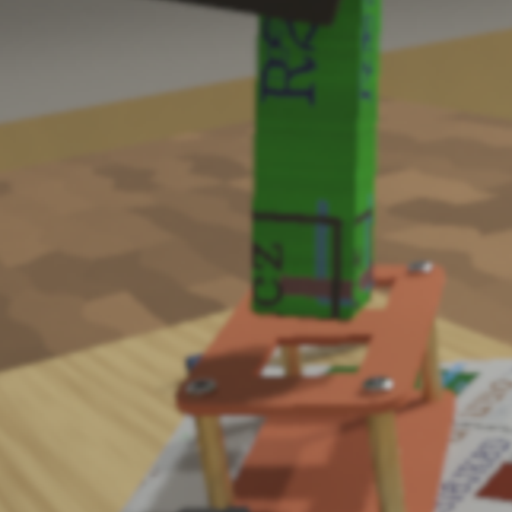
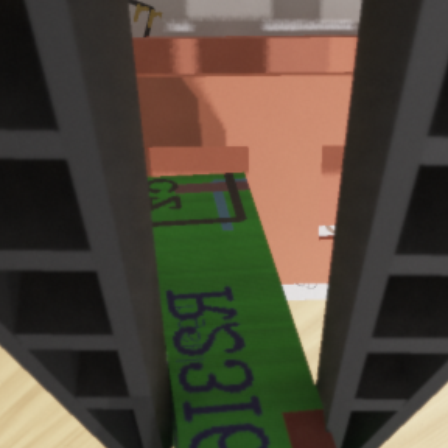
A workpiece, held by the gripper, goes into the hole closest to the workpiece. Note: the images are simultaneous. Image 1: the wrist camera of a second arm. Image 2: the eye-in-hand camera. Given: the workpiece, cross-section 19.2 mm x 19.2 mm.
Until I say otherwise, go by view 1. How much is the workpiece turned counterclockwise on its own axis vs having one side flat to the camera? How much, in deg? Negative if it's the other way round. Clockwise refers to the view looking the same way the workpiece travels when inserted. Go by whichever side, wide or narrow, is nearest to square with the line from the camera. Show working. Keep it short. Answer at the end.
Across its leading end, its midline runs from (268, 305) to (358, 312)
Square to the camera, that would run from (266, 308) to (359, 310)
So it's rolled about 13° clockwise
Final answer: -13

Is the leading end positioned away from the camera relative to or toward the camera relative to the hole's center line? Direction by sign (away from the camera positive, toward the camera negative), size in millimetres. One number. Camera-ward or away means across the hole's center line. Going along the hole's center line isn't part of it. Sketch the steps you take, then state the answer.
View 1: leading end at (313, 309), hole at (314, 354)
View 2: leading end at (195, 218), hole at (200, 195)
Let g be the gap along the axis, d the offset away from view 1's camera, and s the offset to the right in view 1
s ≈ 0.7 mm
In view 1 it looks 8.5 mm out along the axis: 0.93 g + 0.37 d = 8.5
In view 2 it looks -0.6 mm across the axis (right is positive): 0.92 d + 0.39 s = -0.6
Solving: g = 9.5 mm, d = -0.9 mm
Final answer: -0.9

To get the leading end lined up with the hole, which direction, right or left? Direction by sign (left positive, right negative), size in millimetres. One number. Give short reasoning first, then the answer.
Leading end at (313, 309), hole at (314, 354)
Gap along the axis ≈ 9.5 mm
Pushed straight in, it lands at (318, 355)
Its miss has a component of 3.9 px right
Scale that way ≈ 5.22 px/mm
Offset = 3.9 / 5.22 = 0.7 mm
Final answer: 0.7

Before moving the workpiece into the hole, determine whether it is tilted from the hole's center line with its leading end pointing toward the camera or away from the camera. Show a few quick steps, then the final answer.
If it were straight, the workpiece would be seen about 71° from end-on
It's seen about 78° from end-on
Its back end leans 78 - 71 = 7° away from the camera, so its leading end points toward the camera
Final answer: Toward
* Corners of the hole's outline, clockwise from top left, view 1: (276, 336), (373, 333), (357, 373), (252, 375)
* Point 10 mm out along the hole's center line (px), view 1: (308, 305)
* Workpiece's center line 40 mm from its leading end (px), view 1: (318, 97)
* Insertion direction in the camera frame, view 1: [0.08, 0.99, 0.14]
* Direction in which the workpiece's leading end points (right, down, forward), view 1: [-0.04, 1.00, 0.00]
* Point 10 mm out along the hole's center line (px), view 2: (198, 215)
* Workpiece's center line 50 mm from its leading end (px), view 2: (230, 379)
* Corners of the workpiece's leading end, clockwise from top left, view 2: (147, 178), (239, 174), (238, 255), (153, 260)
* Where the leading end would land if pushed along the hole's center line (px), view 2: (197, 200)
